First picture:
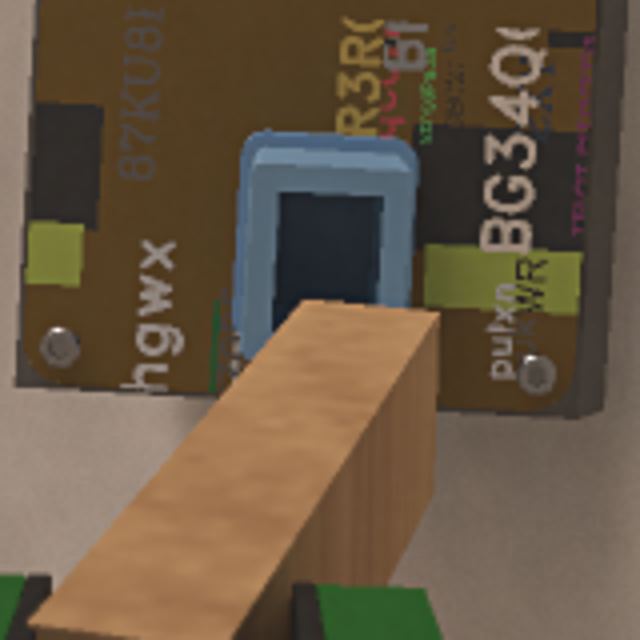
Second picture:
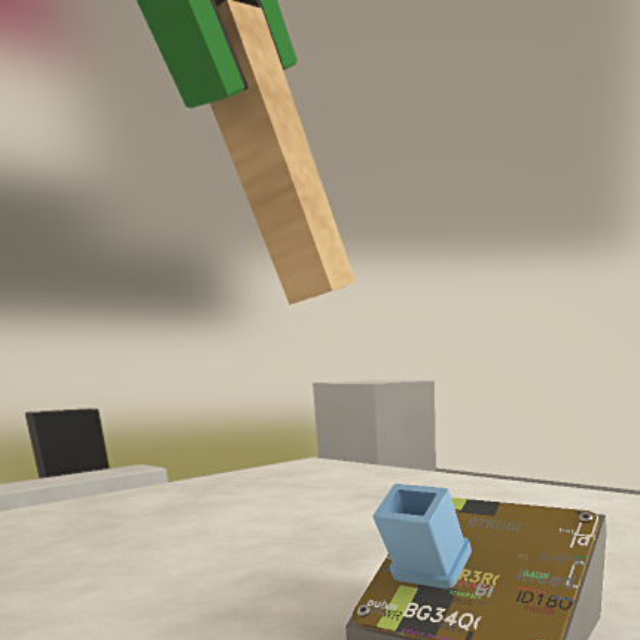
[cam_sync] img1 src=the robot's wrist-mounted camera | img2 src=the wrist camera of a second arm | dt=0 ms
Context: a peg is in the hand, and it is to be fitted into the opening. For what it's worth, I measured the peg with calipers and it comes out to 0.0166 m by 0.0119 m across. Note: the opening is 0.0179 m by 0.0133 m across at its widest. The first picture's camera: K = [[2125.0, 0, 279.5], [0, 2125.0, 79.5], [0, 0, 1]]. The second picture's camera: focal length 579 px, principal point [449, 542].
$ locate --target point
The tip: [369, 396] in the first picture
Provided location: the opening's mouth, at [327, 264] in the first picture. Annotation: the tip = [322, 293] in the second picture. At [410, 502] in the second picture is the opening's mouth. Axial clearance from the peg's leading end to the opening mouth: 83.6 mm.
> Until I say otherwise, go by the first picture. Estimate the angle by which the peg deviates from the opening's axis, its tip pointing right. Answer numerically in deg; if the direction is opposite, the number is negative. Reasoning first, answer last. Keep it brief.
Tip at [369, 396]
30 mm back along its center line: [278, 534]
If it were straight, that would be at [382, 468]
The difference has a component of 103.6 px left
At about 13.66 px/mm, that's 103.6 / 13.66 = 7.6 mm
Its back end leans asin(7.6 / 30) = 15° that way, so its tip points right
Final answer: 15

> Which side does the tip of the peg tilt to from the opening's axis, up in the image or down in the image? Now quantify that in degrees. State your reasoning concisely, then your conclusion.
Tip at [369, 396]
30 mm back along its center line: [278, 534]
If it were straight, that would be at [382, 468]
The difference has a component of 70.9 px down in the image
At about 13.59 px/mm, that's 70.9 / 13.59 = 5.2 mm
Its back end leans asin(5.2 / 30) = 10° that way, so its tip points up in the image
Final answer: 10 deg up

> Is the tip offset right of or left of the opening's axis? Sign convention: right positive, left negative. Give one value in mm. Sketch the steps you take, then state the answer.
Tip at [369, 396], opening at [327, 264]
Gap along the axis ≈ 83.6 mm
Pushed straight in, it lands at [348, 282]
Its miss has a component of 21.2 px right
Scale that way ≈ 7.92 px/mm
Offset = 21.2 / 7.92 = 2.7 mm
Final answer: 2.7
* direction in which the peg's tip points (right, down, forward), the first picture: [0.26, -0.20, 0.94]
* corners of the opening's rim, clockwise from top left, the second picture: [398, 489], [437, 493], [423, 516], [383, 511]
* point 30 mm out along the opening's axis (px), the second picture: [387, 439]
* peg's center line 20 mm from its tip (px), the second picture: [294, 218]
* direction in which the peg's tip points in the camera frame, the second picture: [0.29, 0.86, 0.42]
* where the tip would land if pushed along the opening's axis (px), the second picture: [402, 506]

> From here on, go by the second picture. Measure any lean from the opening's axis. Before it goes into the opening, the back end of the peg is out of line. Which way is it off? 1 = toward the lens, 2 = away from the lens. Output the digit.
2

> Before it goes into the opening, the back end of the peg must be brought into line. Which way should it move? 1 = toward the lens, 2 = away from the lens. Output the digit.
1
